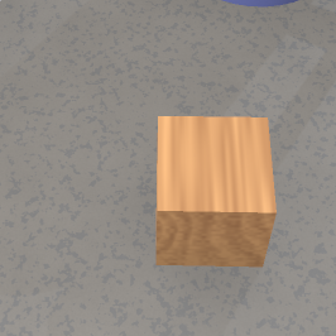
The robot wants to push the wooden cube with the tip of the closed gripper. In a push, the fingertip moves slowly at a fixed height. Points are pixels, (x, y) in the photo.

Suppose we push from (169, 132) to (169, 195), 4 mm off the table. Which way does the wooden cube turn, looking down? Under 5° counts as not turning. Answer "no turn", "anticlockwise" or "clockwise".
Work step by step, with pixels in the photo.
In the photo, it goes mostly down.
The center of mass is at (210, 192). Projected to the push's height, it's at (208, 213).
The push's line passes left of the center of mass.
Pushing down, left of the center of mass, turns it counterclockwise.
Answer: anticlockwise
